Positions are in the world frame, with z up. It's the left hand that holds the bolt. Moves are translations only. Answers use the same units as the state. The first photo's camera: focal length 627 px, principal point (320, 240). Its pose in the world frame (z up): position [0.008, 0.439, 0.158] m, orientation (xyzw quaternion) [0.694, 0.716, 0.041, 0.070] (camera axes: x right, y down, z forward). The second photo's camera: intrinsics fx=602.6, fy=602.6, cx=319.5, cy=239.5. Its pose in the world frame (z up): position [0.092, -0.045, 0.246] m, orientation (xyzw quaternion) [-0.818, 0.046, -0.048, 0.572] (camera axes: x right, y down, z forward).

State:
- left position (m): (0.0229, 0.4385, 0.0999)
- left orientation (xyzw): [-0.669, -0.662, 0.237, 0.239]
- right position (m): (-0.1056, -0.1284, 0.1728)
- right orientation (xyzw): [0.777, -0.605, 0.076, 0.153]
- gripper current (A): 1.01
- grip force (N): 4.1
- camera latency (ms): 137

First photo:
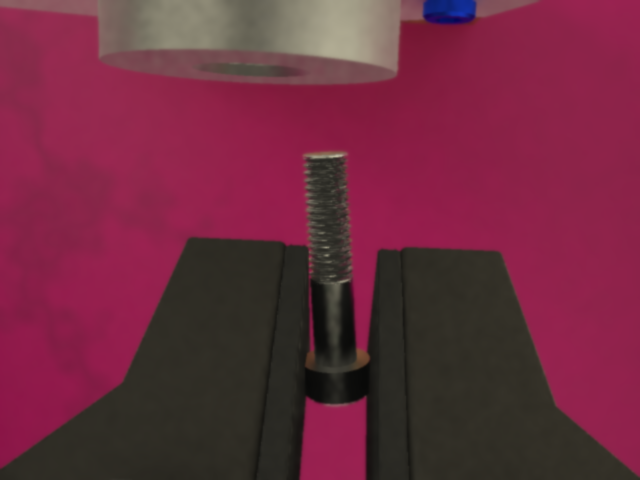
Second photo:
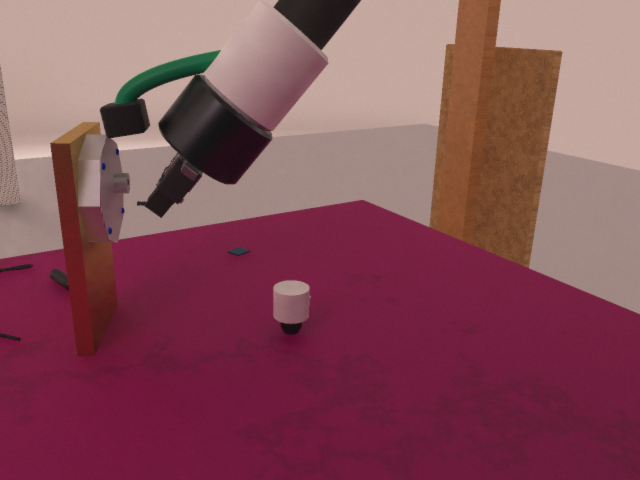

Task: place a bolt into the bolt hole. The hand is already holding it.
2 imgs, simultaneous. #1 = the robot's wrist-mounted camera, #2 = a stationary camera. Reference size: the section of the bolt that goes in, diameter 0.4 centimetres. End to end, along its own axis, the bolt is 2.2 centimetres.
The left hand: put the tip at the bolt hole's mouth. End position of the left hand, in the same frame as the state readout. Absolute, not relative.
(0.0181, 0.4349, 0.1178)
